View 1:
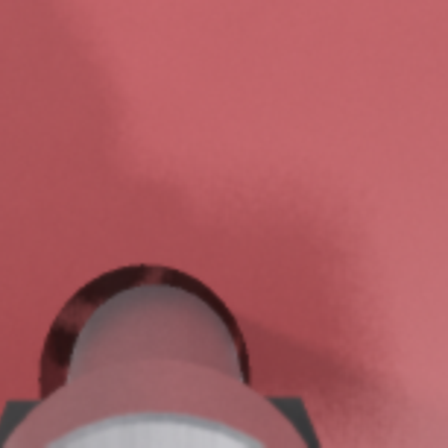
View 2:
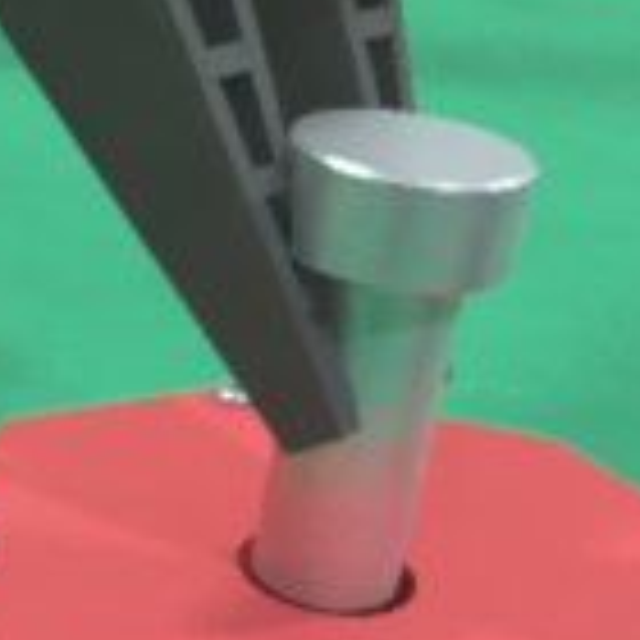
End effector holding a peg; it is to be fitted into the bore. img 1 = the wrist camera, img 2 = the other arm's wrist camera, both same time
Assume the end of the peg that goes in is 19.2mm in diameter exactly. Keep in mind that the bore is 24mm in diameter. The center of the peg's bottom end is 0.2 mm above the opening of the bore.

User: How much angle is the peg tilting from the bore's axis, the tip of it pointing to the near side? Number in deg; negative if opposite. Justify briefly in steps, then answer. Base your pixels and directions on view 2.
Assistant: Tip at (323, 572)
50 mm back along its center line: (400, 207)
If it were straight, that would be at (400, 207)
The difference has a component of 0.0 px to the far side
At about 2.55 px/mm, that's 0.0 / 2.55 = 0.0 mm
Its back end leans asin(0.0 / 50) = 0° that way
Answer: 0
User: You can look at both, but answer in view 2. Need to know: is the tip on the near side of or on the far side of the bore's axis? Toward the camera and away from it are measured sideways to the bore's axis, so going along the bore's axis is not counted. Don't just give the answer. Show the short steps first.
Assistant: View 2: tip at (323, 572), bore at (326, 570)
View 1: tip at (154, 374), bore at (144, 376)
Let g be the gap along the axis, d the offset away from view 2's camera, and s the offset to the right in view 2
s ≈ -0.3 mm
In view 2 it looks -0.4 mm out along the axis: 0.88 g + 0.47 d = -0.4
In view 1 it looks 1.1 mm across the axis (right is positive): -0.89 d - 0.45 s = 1.1
Solving: g = 0.1 mm, d = -1.1 mm
Answer: Near side
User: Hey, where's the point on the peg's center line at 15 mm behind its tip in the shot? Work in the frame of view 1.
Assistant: (154, 421)
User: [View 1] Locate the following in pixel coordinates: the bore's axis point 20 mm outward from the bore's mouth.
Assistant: (143, 441)
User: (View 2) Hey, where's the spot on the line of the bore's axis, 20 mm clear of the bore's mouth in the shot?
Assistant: (355, 433)
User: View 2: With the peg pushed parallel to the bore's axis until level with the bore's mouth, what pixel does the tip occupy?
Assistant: (323, 573)
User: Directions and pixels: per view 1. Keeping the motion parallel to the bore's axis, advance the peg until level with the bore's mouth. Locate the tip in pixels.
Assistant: (154, 374)
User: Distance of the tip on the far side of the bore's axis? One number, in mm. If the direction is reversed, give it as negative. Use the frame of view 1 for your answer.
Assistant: -0.2
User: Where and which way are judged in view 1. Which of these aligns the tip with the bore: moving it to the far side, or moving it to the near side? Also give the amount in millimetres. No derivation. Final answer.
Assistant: Far side, 0.2 mm
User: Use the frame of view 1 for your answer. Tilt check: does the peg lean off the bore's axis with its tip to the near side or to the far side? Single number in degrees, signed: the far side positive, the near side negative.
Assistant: 0
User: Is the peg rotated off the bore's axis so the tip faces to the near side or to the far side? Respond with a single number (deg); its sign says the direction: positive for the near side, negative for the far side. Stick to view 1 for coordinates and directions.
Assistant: 0
